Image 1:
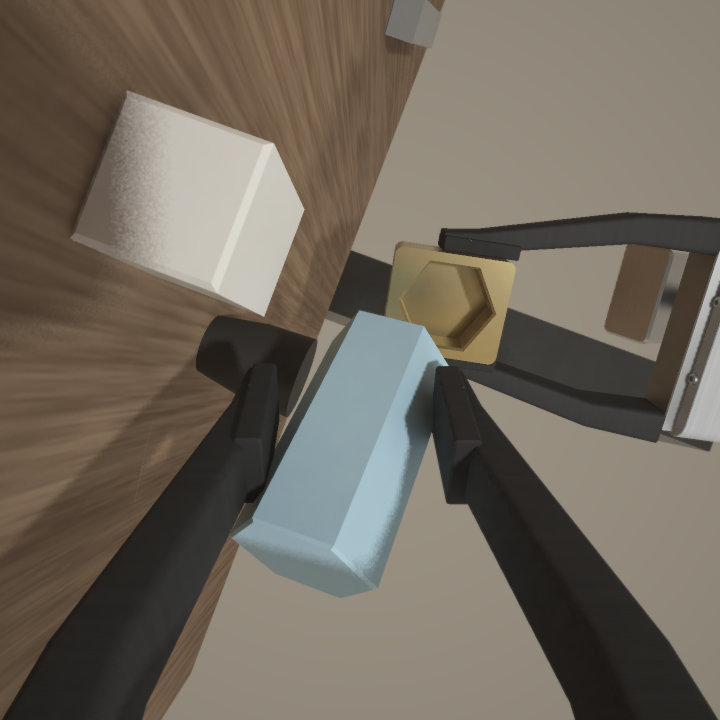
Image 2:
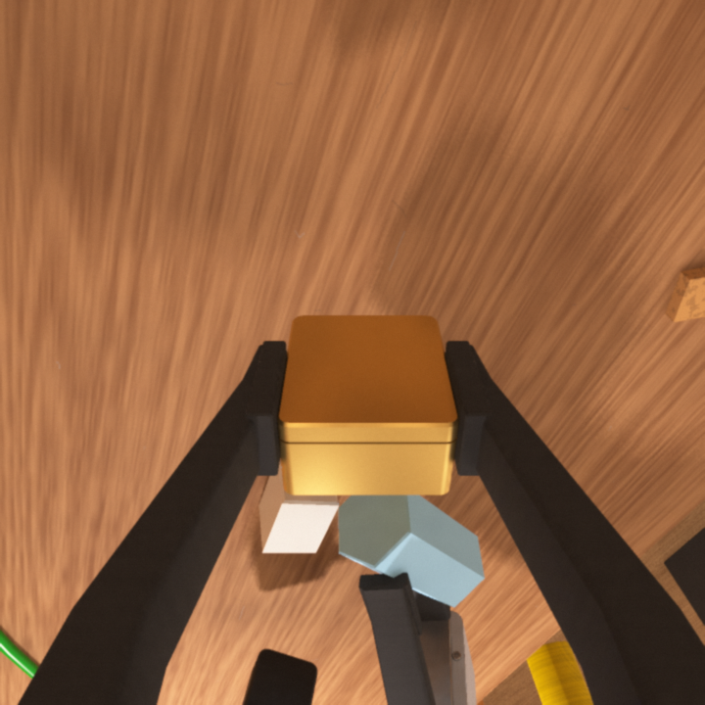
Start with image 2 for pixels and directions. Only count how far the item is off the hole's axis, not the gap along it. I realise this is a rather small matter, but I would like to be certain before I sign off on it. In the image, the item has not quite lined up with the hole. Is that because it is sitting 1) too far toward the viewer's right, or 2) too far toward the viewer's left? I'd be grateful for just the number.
1
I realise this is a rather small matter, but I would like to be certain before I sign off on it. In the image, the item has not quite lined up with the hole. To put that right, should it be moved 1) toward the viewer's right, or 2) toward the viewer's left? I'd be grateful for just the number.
2
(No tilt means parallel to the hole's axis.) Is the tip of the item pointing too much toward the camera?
Yes
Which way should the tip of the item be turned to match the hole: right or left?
Right
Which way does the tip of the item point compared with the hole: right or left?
Left
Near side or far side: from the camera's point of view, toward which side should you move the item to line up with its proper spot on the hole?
Near side
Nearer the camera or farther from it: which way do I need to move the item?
Nearer the camera.
